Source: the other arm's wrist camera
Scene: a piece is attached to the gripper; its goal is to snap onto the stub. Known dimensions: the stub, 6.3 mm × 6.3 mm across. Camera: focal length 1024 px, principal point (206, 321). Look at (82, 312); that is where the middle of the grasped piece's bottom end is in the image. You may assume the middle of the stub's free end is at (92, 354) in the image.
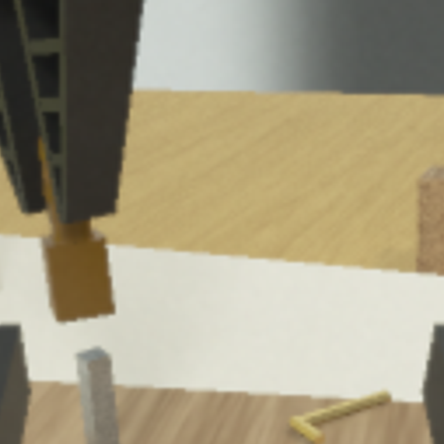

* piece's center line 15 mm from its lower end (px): (73, 250)
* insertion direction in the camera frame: [0.06, 0.92, 0.38]
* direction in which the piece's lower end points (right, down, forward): [0.10, 0.96, 0.28]
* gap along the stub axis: 11 mm
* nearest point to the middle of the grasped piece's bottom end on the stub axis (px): (88, 310)
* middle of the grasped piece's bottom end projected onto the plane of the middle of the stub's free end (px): (87, 355)
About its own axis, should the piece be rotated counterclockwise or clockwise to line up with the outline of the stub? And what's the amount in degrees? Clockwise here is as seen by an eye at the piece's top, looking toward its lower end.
Can't tell exactly from this view: somewhere between 5° counterclockwise and 33° counterclockwise. A closer look or another angle would help.
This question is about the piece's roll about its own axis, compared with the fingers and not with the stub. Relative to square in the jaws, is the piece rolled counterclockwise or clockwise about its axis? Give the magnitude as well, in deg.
Can't tell exactly from this view: somewhere between 37° clockwise and 9° clockwise. A closer look or another angle would help.
